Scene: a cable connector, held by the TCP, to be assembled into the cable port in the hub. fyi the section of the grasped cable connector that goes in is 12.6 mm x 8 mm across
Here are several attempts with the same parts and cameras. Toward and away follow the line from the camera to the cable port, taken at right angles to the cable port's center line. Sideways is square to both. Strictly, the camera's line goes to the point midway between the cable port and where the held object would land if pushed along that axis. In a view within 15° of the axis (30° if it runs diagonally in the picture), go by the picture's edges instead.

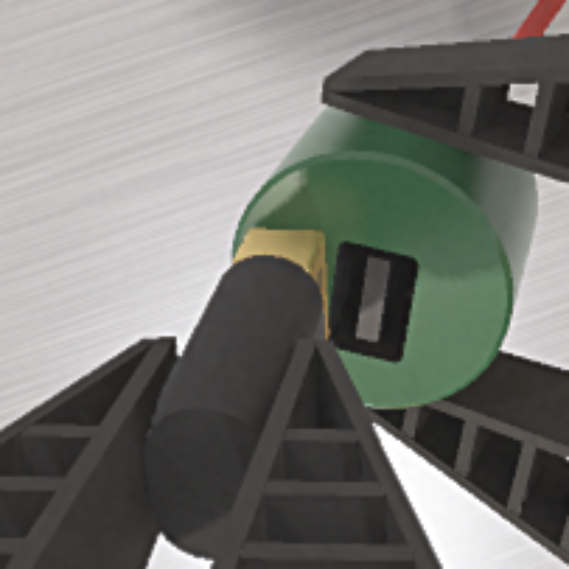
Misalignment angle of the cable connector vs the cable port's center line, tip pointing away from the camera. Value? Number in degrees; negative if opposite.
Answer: 6
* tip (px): (289, 284)
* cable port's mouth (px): (371, 303)
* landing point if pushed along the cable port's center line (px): (291, 280)
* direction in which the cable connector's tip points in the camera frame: [0.02, -0.46, 0.89]

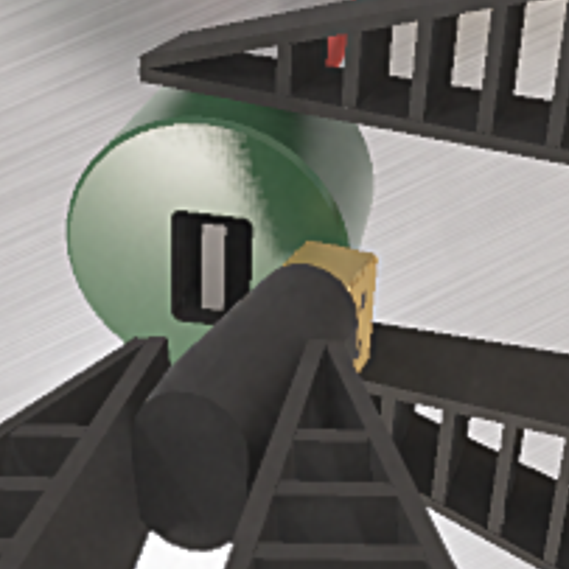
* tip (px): (337, 301)
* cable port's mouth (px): (211, 270)
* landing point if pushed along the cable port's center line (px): (341, 287)
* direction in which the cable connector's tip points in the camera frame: [0.19, -0.39, 0.90]

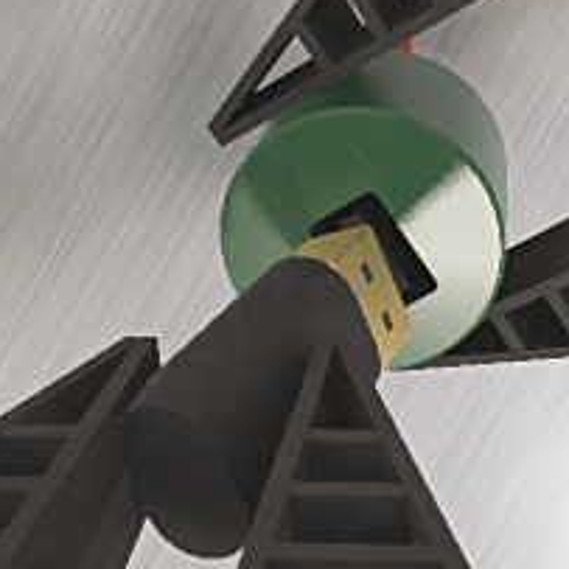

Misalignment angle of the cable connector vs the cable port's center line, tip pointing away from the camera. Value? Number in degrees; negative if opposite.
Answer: -5

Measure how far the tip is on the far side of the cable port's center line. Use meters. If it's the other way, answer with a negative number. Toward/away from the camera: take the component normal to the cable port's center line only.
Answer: 0.002
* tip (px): (360, 285)
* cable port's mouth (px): (374, 258)
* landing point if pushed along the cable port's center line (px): (364, 271)
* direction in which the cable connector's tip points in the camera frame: [0.28, -0.46, 0.84]

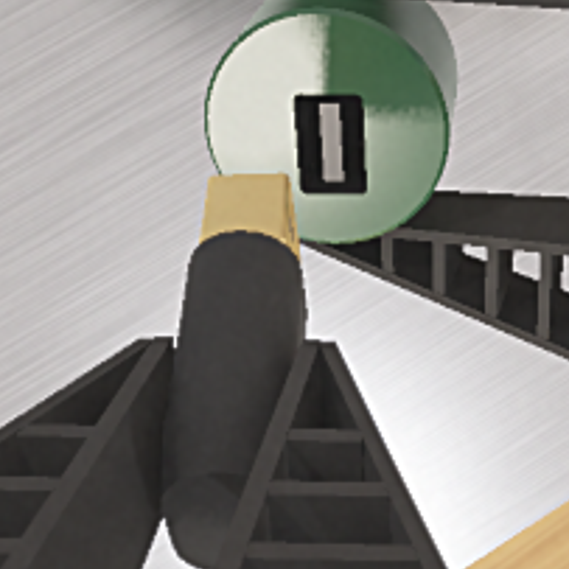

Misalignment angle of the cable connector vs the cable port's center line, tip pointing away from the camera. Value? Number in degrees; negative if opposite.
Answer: -14

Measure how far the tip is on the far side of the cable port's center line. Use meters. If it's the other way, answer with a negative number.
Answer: -0.001
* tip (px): (256, 221)
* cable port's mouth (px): (330, 145)
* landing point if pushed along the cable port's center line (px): (302, 123)
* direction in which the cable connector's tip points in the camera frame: [-0.07, -0.72, 0.69]

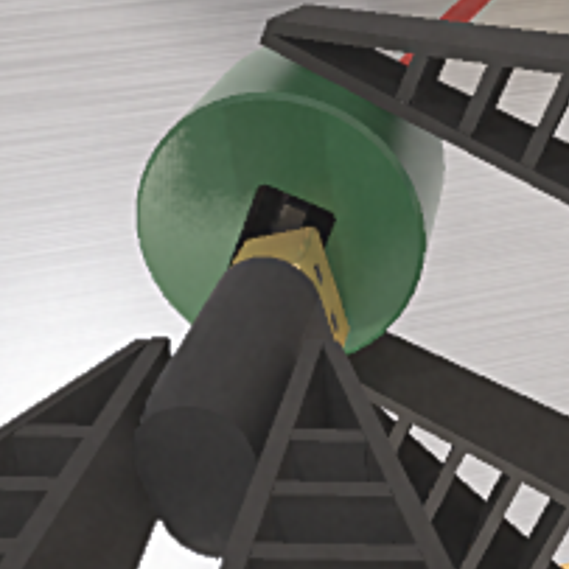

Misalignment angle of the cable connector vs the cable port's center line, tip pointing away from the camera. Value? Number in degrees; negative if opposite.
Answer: 0

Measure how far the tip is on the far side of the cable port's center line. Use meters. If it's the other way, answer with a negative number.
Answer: 0.002
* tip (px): (298, 286)
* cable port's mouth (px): (278, 252)
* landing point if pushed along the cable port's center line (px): (299, 283)
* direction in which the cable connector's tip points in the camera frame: [0.05, -0.45, 0.89]

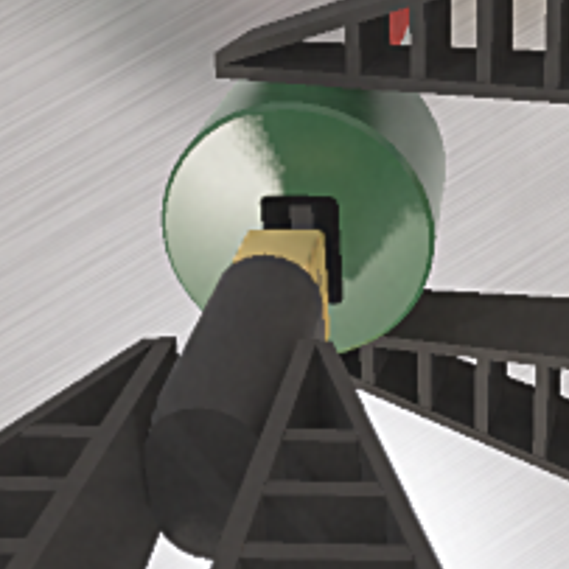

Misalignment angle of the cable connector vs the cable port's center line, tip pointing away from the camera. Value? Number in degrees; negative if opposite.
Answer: 0

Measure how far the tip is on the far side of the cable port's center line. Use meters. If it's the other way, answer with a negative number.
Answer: 0.000
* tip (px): (289, 284)
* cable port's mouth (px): (302, 251)
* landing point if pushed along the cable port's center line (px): (302, 251)
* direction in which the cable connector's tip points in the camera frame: [0.02, -0.46, 0.89]

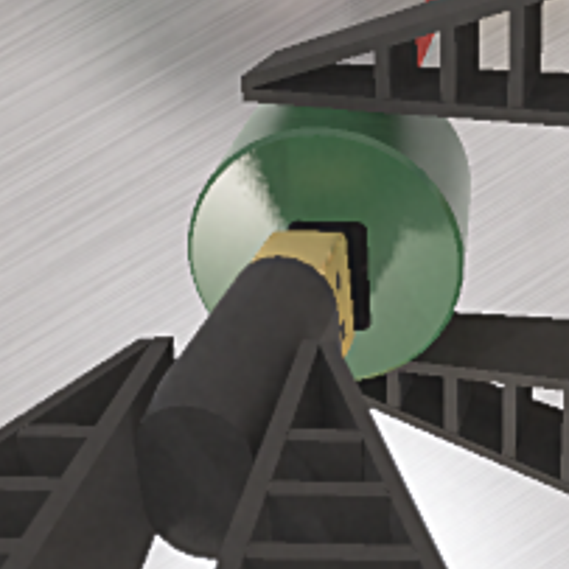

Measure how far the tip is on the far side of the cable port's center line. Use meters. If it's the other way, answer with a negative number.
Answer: -0.001
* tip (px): (313, 286)
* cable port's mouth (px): (330, 276)
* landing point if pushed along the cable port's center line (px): (321, 262)
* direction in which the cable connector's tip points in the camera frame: [0.11, -0.45, 0.88]

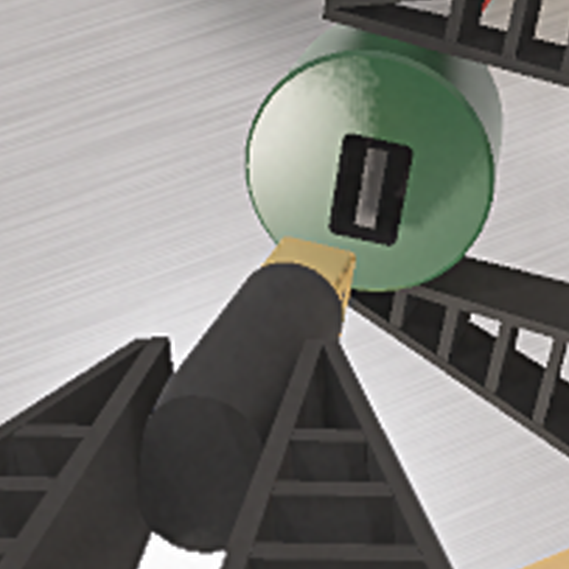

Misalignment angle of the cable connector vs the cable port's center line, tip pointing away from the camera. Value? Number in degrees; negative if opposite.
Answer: 1

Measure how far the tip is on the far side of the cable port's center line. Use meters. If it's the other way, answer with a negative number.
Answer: 0.005
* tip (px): (310, 297)
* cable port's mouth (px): (370, 190)
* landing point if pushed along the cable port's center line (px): (345, 221)
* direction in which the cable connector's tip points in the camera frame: [0.09, -0.41, 0.91]
